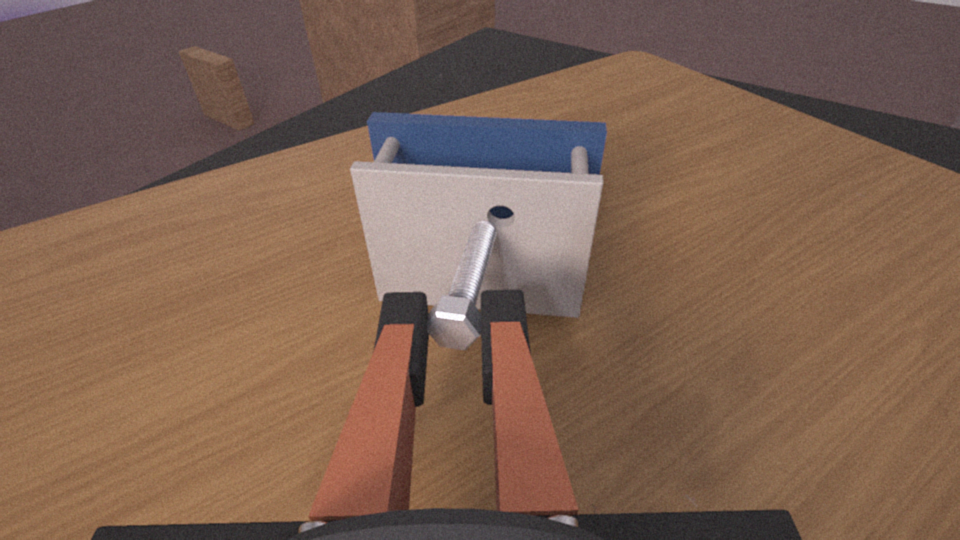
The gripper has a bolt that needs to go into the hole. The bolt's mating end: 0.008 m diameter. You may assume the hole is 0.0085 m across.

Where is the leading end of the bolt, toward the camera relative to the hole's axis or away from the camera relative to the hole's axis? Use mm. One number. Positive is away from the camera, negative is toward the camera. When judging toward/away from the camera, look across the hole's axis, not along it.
6.2

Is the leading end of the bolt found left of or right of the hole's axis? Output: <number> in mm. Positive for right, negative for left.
-4.1

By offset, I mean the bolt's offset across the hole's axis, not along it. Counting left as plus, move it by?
-4.1 mm

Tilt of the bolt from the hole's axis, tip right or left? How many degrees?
Right, 4 deg

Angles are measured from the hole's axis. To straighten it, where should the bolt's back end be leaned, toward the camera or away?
It should be leaned away from the camera.

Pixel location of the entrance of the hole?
(500, 216)

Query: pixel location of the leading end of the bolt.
(484, 231)

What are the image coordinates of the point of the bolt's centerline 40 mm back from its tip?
(454, 322)

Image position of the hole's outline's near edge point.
(502, 205)

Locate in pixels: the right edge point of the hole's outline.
(514, 219)

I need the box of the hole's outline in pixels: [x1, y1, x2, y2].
[487, 205, 514, 227]

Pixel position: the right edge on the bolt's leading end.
(496, 233)

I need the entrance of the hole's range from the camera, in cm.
15.4 cm

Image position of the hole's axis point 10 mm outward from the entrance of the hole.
(497, 237)

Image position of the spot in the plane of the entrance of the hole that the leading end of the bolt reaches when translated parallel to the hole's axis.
(484, 230)
